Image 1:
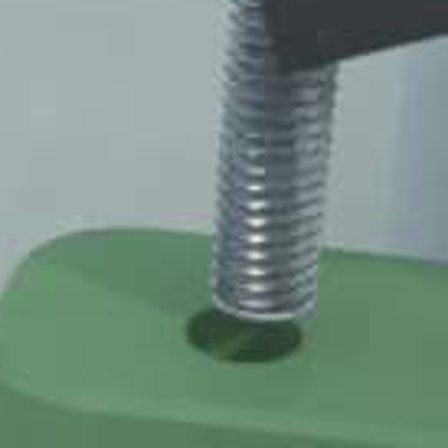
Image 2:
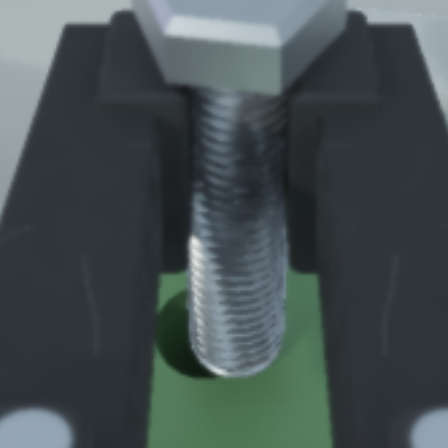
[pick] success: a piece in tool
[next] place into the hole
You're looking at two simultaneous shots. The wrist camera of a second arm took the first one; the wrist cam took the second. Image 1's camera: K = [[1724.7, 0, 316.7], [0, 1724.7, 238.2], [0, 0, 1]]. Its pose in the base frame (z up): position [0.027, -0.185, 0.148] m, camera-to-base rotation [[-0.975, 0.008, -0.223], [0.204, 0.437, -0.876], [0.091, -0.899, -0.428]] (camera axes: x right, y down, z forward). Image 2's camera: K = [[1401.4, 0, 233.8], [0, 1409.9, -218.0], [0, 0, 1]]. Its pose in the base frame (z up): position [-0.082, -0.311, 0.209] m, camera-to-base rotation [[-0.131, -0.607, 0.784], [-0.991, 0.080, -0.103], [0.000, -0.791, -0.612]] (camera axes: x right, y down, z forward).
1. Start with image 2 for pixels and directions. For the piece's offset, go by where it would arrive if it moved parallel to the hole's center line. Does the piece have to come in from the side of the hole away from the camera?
No

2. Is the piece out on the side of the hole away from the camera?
No
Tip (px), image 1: (262, 298)
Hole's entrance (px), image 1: (243, 333)
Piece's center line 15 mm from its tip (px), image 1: (275, 147)
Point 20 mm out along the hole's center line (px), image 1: (260, 127)
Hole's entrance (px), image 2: (205, 330)
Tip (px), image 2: (236, 335)
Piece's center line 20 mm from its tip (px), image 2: (236, 218)
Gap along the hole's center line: 1.9 mm
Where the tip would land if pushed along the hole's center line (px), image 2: (236, 345)
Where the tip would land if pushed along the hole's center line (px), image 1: (260, 317)
